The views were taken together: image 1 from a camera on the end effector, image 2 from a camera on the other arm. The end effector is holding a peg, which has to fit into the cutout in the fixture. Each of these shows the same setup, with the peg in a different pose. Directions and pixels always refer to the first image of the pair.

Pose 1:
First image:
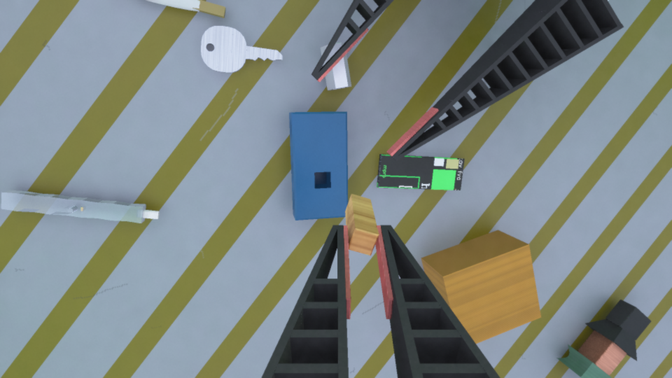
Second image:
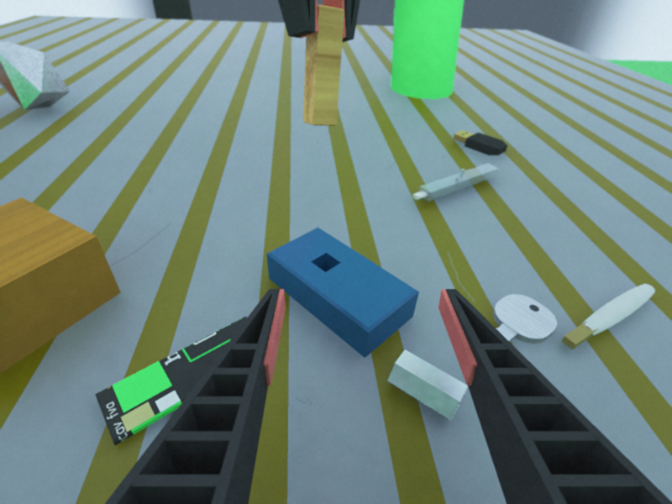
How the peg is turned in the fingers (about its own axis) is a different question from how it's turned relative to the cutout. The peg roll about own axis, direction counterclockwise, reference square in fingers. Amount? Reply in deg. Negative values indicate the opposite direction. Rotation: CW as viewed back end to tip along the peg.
-17
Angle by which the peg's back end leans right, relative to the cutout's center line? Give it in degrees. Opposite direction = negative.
-11
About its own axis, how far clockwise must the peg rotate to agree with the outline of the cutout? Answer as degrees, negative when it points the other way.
-17
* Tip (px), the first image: [357, 205]
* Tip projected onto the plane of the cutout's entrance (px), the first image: [330, 180]

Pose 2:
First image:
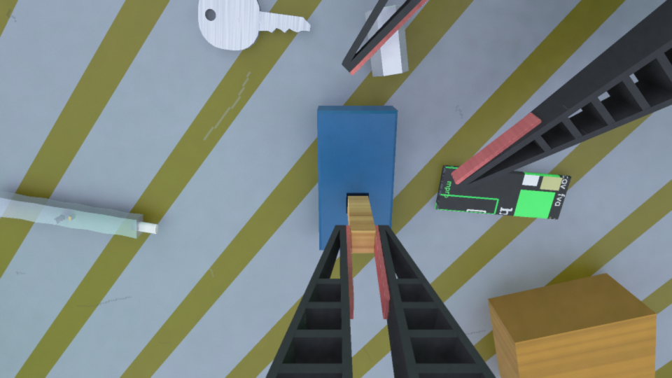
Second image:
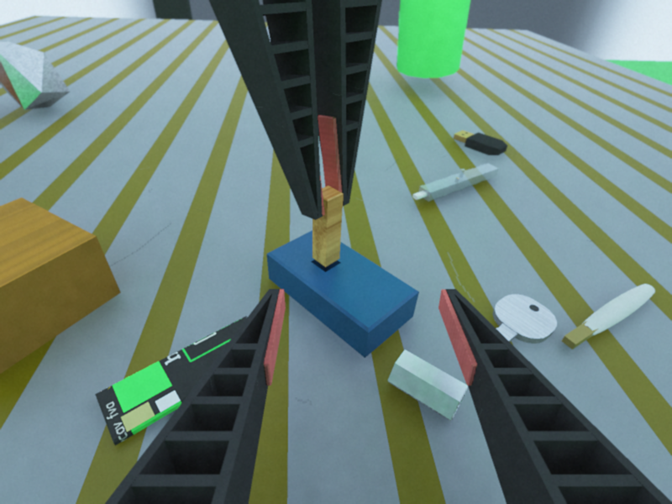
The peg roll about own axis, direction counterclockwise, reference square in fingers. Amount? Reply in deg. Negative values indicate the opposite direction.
0
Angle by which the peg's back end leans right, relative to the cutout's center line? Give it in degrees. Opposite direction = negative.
0
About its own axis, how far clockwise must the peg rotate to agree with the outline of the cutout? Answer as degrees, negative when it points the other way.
0
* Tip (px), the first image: [357, 205]
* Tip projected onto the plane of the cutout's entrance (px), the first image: [357, 203]

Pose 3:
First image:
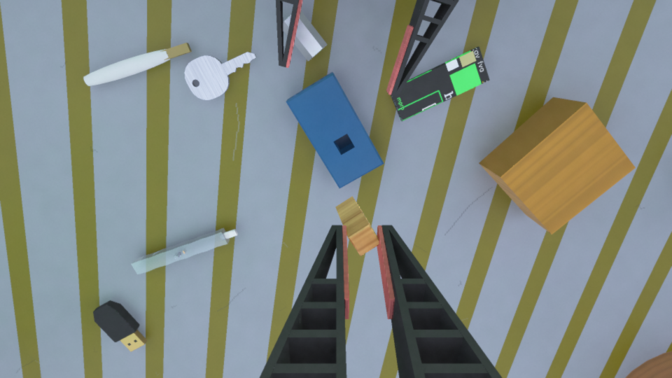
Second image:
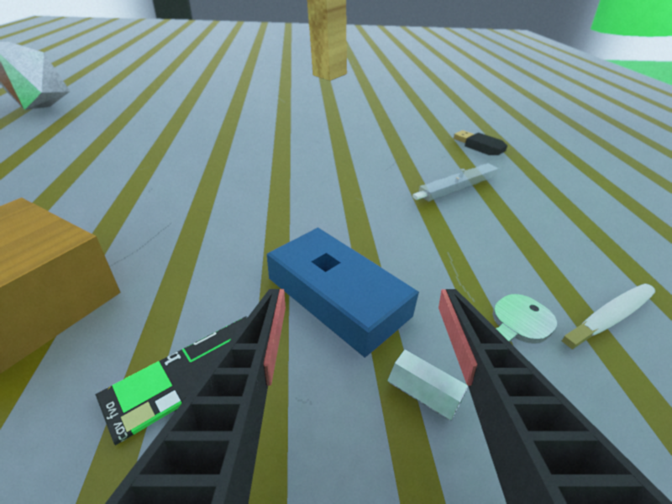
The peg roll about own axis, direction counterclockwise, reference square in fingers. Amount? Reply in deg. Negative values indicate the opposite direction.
32
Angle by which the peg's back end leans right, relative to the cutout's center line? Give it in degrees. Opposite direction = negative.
5
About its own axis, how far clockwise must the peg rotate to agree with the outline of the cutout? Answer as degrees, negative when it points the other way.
2
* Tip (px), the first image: [348, 209]
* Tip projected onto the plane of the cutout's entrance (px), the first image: [340, 162]

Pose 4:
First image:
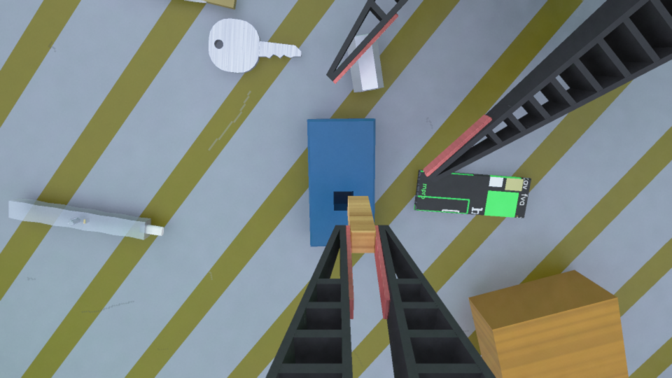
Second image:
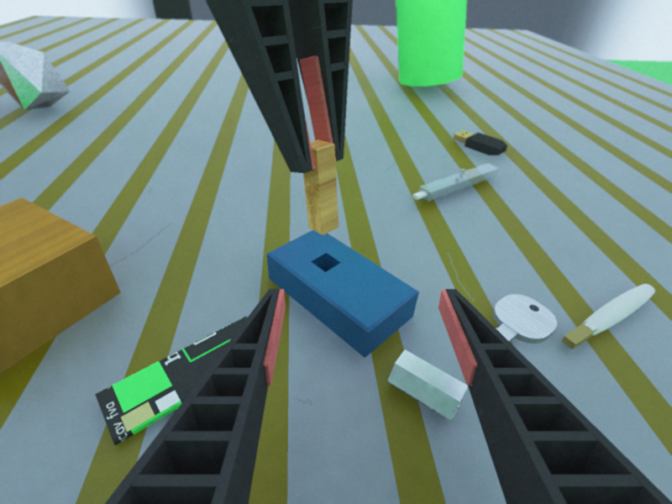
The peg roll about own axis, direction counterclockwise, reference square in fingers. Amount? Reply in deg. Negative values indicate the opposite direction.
0
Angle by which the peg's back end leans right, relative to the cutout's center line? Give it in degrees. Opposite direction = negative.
-1
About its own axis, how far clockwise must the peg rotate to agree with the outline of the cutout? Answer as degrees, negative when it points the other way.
-1
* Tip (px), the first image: [357, 205]
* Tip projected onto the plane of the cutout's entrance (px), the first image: [354, 193]

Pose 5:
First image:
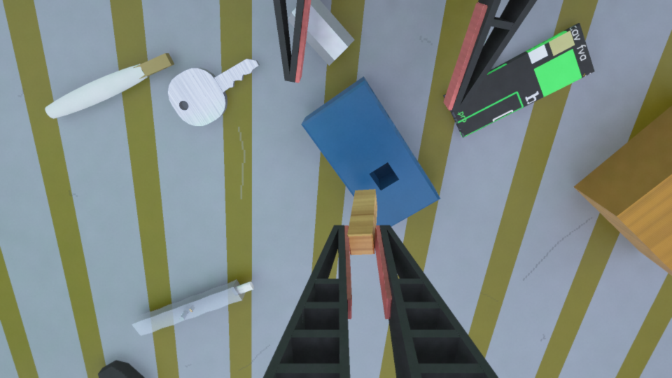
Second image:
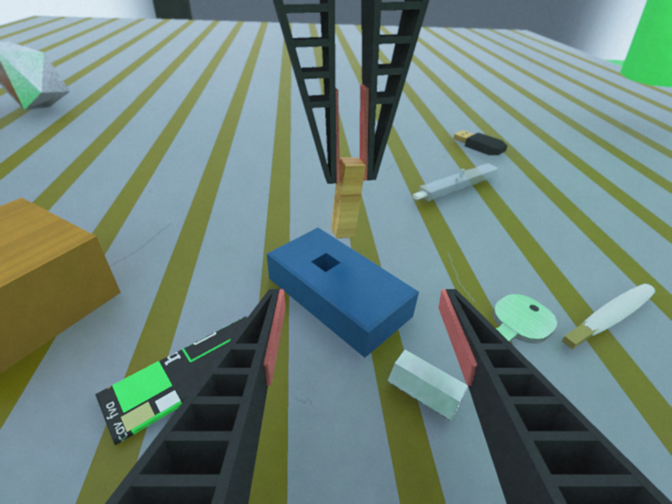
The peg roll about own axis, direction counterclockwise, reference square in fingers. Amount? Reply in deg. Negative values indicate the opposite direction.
8
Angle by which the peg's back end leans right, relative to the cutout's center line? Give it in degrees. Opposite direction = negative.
-6
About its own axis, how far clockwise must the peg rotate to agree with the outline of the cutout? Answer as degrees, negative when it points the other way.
-27
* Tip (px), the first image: [366, 198]
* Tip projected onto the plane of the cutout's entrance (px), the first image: [365, 188]

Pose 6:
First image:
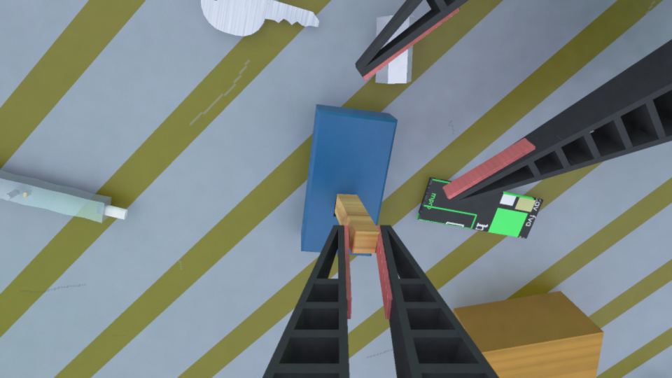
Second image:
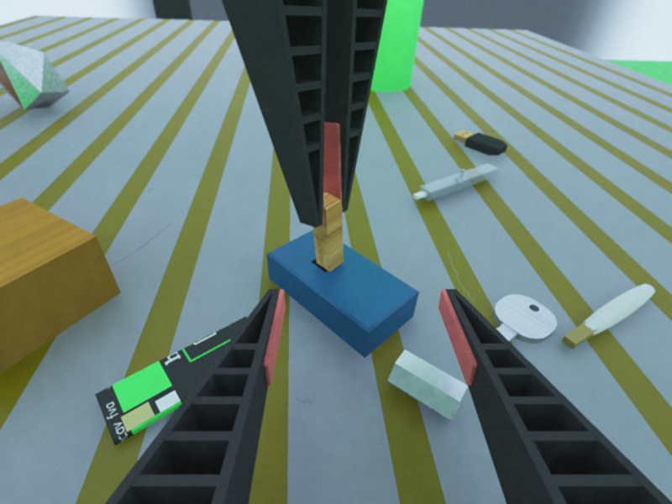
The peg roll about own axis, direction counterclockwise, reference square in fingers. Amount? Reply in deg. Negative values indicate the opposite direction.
-8
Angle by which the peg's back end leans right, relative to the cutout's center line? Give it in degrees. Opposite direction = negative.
5
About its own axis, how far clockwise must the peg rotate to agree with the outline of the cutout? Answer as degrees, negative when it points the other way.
1
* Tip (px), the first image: [345, 203]
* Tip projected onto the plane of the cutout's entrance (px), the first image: [345, 202]
